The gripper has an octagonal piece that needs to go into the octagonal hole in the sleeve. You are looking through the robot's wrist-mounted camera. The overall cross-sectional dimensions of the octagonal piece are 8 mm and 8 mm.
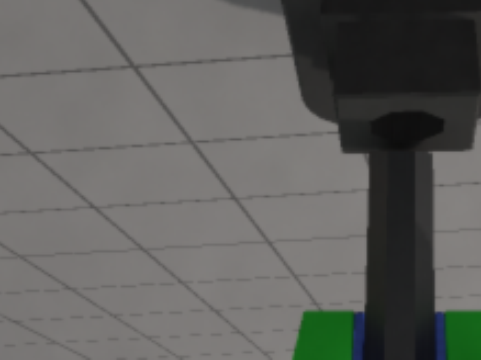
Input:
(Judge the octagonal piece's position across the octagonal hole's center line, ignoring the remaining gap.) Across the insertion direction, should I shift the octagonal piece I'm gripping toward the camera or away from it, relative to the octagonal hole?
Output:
I should shift it toward the camera.
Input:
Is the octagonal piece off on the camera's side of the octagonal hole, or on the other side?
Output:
the other side
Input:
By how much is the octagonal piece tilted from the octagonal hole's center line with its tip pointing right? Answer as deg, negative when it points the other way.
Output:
+1.5
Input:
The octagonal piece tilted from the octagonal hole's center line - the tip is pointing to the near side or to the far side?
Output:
Near side
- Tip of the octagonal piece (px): [401, 151]
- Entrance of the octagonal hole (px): [407, 126]
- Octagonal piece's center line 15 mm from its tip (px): [399, 301]
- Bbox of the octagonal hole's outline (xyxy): [370, 111, 444, 141]
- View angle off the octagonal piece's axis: 90.0°
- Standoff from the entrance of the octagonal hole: 1.5 mm
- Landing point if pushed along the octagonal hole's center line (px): [401, 139]
